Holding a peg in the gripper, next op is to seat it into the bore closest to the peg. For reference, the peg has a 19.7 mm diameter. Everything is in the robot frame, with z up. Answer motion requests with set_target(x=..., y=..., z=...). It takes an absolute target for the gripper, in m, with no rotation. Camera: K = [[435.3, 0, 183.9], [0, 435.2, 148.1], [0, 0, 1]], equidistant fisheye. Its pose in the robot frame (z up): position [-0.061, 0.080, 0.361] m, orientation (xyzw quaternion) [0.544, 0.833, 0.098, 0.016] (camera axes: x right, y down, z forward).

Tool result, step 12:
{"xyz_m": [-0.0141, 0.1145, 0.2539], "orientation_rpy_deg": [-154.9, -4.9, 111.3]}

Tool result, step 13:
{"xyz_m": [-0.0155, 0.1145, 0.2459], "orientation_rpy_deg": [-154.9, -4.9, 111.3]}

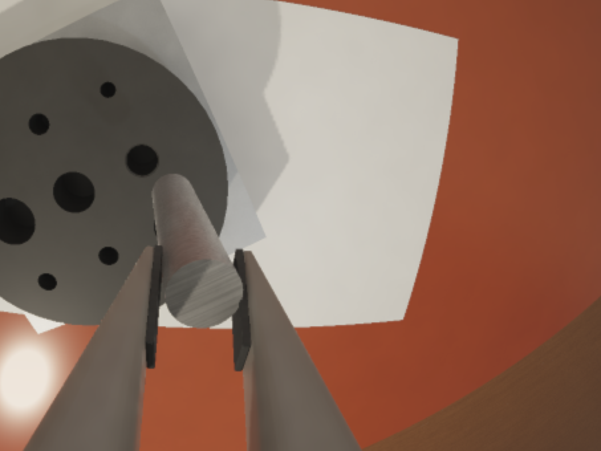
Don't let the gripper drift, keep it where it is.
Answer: set_target(x=-0.0155, y=0.1145, z=0.2459)
